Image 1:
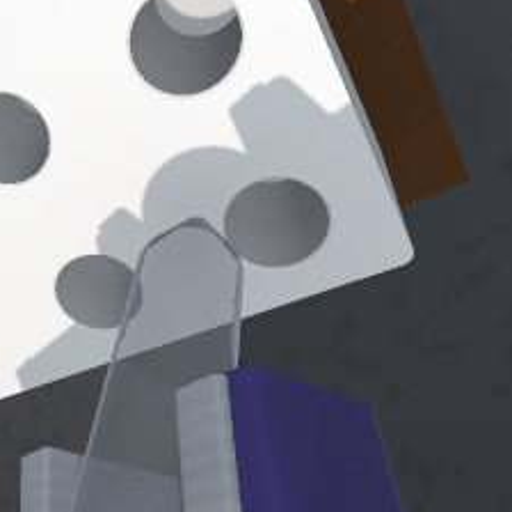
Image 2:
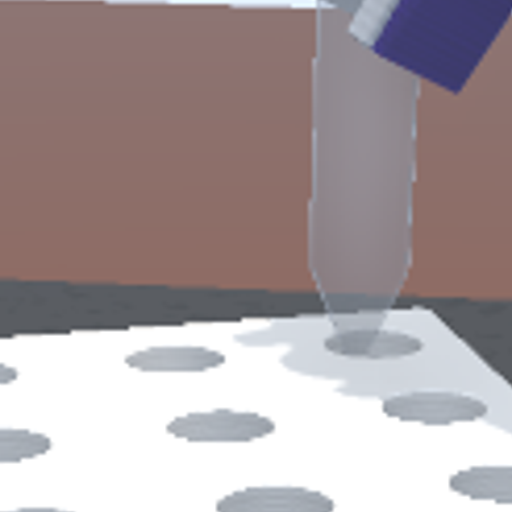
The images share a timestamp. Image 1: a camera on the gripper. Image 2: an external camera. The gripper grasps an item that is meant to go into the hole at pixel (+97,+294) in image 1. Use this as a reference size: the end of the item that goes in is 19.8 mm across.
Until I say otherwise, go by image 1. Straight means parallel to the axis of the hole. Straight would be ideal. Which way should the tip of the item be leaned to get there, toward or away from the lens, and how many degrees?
Away from the lens, 2°

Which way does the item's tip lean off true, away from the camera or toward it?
Toward

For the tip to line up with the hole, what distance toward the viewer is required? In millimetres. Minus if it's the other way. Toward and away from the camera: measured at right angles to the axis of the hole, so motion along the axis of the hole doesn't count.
-24

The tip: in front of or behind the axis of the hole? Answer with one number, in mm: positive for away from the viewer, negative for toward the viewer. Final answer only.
-24

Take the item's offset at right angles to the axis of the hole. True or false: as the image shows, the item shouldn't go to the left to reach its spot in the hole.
False

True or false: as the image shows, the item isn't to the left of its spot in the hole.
True
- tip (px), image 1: (196, 226)
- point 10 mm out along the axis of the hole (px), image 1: (89, 318)
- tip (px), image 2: (355, 351)
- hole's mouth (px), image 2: (434, 406)
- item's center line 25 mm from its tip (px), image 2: (360, 231)
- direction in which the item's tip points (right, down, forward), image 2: [-0.05, 0.90, 0.43]
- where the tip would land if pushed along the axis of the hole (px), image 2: (355, 364)
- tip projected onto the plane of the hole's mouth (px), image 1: (197, 220)

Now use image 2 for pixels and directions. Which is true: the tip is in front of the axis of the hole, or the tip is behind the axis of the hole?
behind
